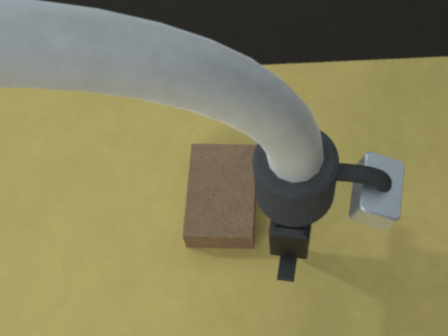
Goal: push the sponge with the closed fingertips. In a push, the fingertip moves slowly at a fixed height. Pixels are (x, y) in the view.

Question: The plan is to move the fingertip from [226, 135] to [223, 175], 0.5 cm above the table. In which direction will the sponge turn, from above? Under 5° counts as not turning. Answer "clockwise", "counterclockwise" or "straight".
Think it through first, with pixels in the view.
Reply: In the view, it goes mostly down.
The center of mass is at [222, 195].
The push's line passes through the center of mass.
Pushing down, through the center of mass, slides it with almost no turn.
Answer: straight
